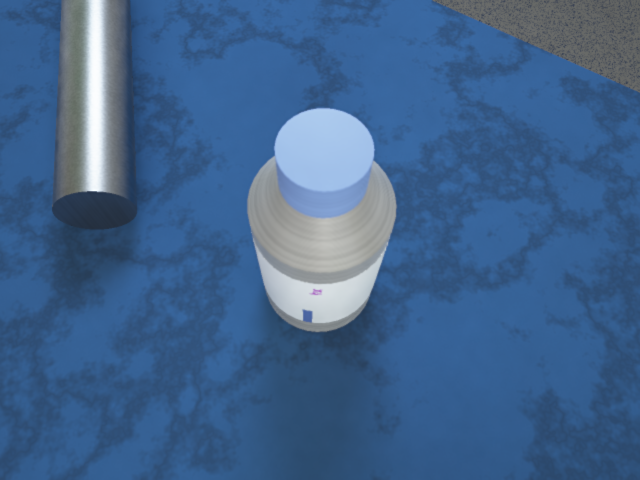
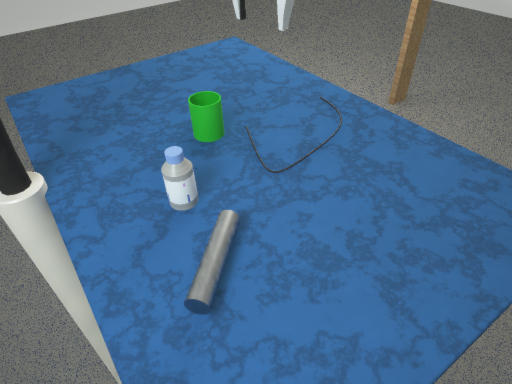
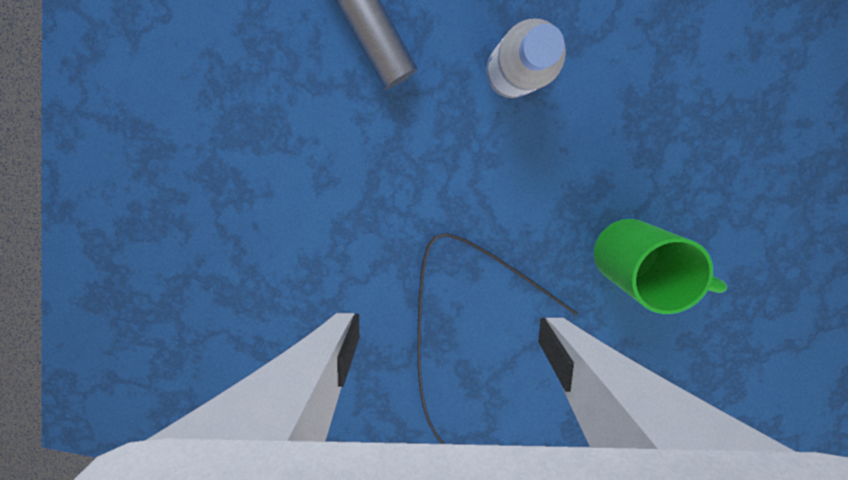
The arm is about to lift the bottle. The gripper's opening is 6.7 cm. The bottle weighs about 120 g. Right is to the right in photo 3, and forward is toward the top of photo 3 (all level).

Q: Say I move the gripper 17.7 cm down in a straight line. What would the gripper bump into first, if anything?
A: Nothing
